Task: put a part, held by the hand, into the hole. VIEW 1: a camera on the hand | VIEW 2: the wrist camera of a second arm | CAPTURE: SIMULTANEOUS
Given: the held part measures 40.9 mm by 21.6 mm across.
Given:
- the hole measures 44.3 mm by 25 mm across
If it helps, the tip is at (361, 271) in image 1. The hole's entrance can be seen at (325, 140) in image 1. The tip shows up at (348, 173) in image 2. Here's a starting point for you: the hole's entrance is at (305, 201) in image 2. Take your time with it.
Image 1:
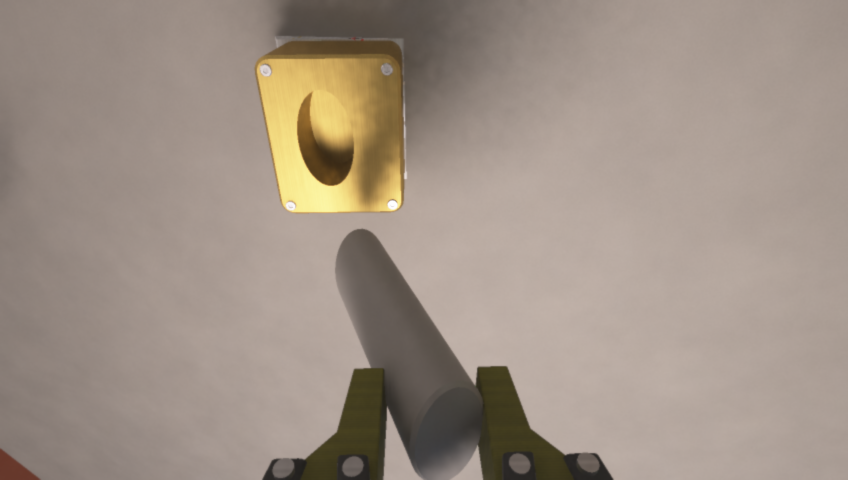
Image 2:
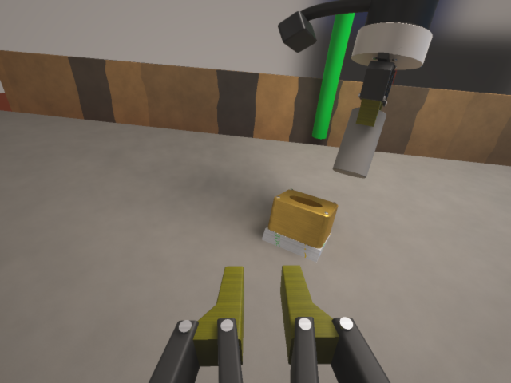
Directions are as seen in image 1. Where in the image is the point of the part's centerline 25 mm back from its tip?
(380, 307)
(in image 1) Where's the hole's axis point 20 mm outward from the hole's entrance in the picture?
(317, 157)
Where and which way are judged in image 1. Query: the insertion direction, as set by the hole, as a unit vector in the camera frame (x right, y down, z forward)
[-0.02, -0.53, 0.84]
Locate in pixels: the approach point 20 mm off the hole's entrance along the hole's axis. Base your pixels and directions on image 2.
(309, 186)
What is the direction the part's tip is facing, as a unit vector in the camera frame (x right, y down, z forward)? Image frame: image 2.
[-0.32, 0.95, -0.04]
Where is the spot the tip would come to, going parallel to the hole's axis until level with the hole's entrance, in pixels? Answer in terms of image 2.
(338, 207)
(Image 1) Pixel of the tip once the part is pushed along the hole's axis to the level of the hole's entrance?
(370, 217)
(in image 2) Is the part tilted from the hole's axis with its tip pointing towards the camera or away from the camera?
Towards
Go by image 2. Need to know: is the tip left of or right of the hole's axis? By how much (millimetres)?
41.7 mm right
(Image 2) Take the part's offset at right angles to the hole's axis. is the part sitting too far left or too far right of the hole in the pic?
too far right
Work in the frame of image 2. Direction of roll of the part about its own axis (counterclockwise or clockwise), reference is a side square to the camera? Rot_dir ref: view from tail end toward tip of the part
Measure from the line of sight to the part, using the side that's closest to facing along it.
Clockwise
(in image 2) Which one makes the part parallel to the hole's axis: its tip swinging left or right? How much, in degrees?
2.8° right
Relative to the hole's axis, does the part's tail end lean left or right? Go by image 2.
Right
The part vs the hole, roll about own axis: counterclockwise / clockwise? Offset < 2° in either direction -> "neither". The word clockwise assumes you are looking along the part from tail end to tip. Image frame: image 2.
neither
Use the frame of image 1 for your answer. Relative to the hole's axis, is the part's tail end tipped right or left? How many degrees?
20.2° right
